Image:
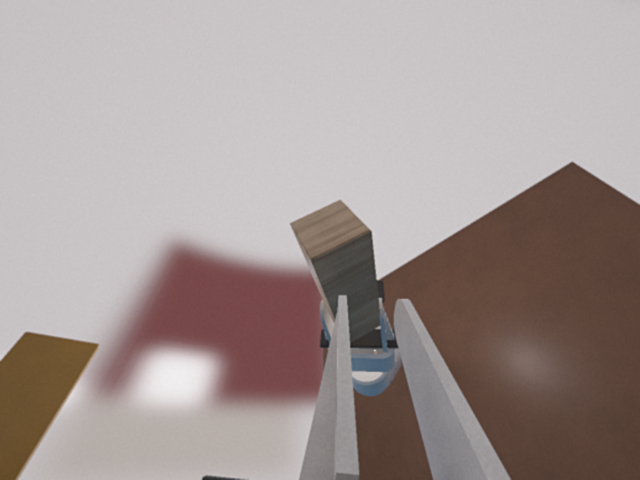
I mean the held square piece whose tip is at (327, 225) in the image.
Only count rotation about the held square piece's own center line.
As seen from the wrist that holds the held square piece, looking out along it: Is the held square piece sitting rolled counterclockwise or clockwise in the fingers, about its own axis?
clockwise
